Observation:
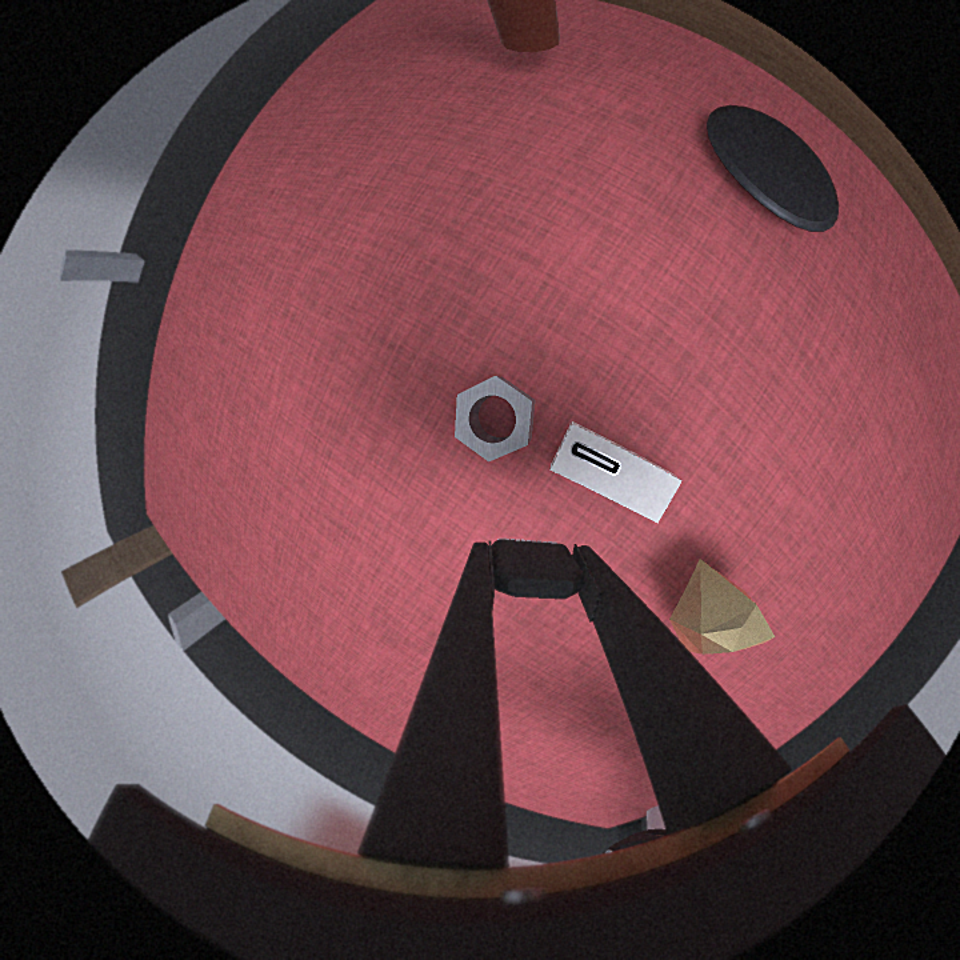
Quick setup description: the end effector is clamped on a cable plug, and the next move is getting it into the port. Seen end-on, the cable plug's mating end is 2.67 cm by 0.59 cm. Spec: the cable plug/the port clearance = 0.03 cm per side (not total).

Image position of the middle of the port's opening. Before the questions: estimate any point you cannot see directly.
[595, 458]
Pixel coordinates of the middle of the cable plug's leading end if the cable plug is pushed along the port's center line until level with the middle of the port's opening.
[536, 509]
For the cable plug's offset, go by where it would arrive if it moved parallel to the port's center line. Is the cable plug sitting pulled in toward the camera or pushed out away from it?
Pushed out away from the camera, 28.5 mm.
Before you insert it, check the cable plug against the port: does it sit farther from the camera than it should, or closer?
Farther
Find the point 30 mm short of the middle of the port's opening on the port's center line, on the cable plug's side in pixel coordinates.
[602, 472]
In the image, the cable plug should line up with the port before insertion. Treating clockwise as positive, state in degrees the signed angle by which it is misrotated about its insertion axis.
-18°
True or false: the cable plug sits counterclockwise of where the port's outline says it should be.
True.
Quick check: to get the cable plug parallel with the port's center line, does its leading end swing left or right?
Right
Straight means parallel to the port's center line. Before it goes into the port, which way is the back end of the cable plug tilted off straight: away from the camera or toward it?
The back end is tilted 6° toward the camera.
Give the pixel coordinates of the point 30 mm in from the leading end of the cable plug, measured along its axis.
[537, 576]
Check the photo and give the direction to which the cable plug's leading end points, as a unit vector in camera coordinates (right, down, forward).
[0.01, -0.17, 0.99]
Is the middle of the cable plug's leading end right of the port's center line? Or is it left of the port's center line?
Left
